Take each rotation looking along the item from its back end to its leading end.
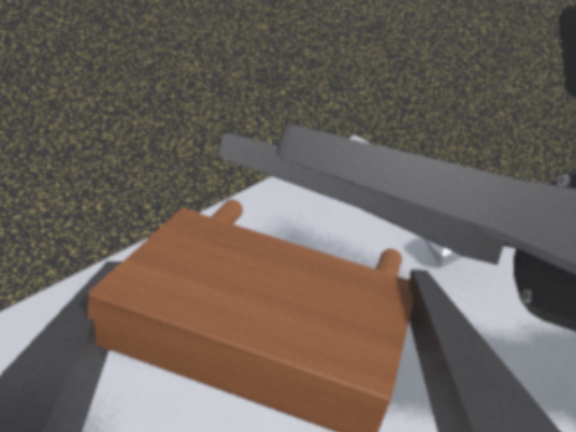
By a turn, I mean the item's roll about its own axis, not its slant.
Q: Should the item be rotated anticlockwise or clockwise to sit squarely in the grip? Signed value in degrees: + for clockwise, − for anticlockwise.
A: -10.6
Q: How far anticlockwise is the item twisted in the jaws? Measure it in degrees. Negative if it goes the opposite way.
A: -10.6
